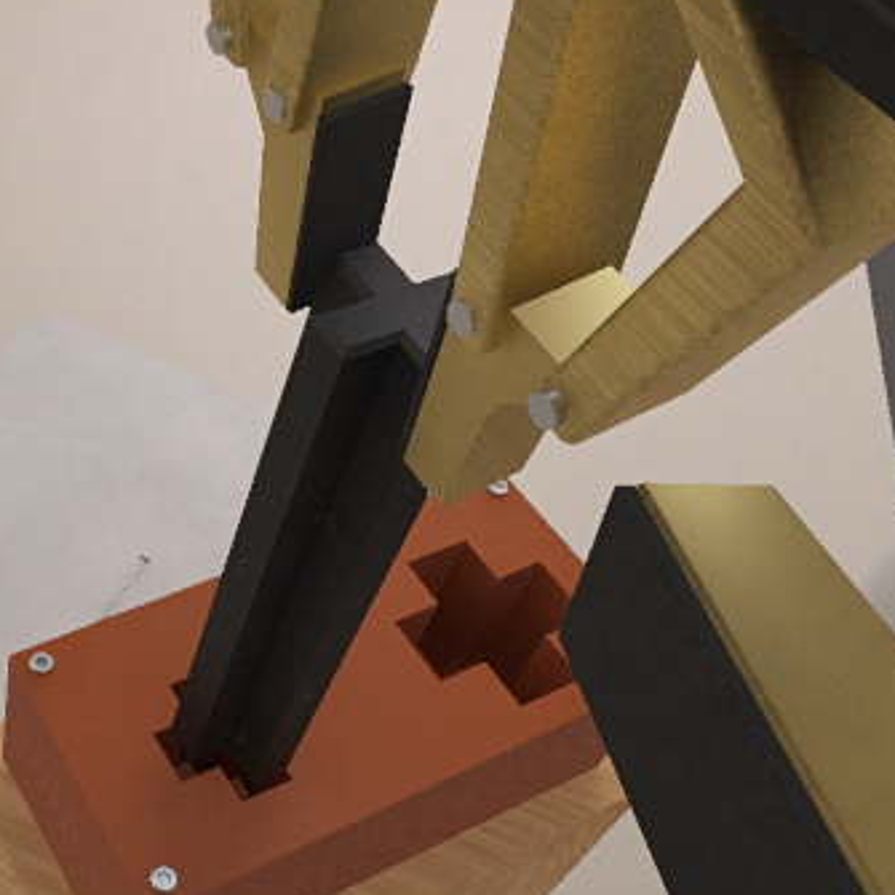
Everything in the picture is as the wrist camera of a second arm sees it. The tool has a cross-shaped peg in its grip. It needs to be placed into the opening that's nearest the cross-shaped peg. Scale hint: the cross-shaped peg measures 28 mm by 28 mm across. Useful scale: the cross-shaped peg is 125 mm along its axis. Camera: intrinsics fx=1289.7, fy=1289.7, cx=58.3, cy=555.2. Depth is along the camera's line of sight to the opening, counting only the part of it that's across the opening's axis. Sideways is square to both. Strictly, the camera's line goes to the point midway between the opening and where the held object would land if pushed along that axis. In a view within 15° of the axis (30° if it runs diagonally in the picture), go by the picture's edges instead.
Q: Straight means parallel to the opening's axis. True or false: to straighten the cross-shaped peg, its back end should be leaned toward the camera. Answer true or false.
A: false
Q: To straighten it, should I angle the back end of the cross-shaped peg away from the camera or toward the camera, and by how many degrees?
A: Away from the camera, 2 degrees
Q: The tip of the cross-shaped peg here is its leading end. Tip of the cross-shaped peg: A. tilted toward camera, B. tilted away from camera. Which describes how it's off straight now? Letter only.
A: B
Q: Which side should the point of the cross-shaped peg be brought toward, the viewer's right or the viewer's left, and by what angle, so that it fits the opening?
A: The viewer's right, 2°
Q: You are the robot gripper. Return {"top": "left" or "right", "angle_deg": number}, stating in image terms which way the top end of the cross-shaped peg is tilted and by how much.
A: {"top": "right", "angle_deg": 2}
